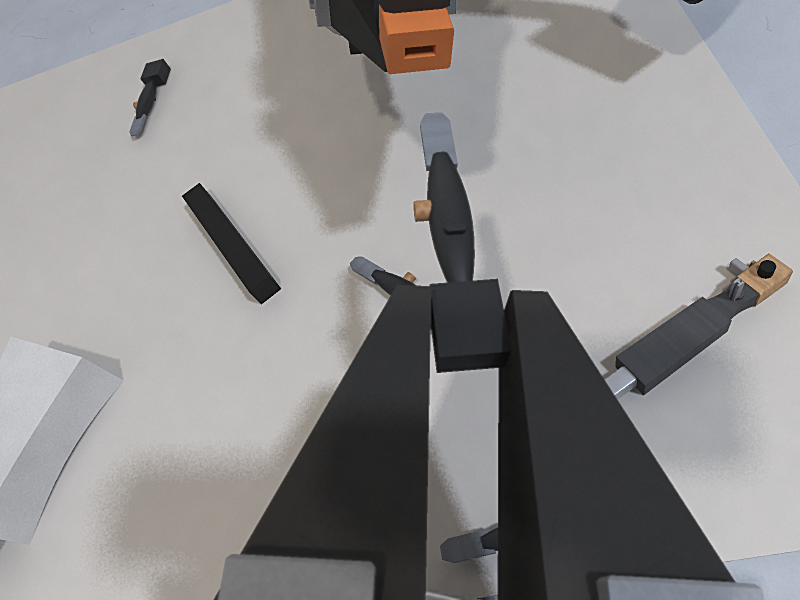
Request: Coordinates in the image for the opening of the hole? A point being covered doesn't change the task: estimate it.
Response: (420, 51)
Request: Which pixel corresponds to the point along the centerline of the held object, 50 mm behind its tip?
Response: (465, 311)
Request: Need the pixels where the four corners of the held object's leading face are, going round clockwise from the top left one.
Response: (425, 113), (441, 112), (441, 115), (425, 116)
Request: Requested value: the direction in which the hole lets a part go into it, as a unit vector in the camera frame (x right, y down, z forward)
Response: [-0.17, -0.86, 0.49]
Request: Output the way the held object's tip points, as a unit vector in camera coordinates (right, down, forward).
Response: [-0.09, -0.88, 0.46]
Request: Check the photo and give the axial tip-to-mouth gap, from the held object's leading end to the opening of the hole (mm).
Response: 23 mm
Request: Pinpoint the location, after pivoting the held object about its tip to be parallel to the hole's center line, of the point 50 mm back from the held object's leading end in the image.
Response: (487, 305)
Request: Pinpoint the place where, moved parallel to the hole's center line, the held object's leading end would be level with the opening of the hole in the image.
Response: (414, 48)
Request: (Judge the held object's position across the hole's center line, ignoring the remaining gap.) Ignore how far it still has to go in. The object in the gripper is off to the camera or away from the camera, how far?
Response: To the camera, 2 mm.
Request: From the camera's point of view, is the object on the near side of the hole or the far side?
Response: The near side.
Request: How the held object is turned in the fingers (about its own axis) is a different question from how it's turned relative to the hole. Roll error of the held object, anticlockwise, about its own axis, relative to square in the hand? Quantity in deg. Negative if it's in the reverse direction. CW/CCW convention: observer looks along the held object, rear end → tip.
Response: 0
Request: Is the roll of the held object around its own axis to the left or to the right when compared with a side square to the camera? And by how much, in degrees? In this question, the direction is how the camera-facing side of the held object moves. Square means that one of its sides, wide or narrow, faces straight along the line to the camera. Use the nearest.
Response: Right, 10 deg
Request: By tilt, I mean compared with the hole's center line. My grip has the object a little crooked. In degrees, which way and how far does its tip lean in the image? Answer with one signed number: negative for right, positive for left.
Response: -5°
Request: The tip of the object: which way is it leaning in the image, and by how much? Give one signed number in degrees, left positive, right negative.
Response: -5°
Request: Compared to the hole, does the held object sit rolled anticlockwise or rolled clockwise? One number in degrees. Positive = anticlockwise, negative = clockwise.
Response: 1
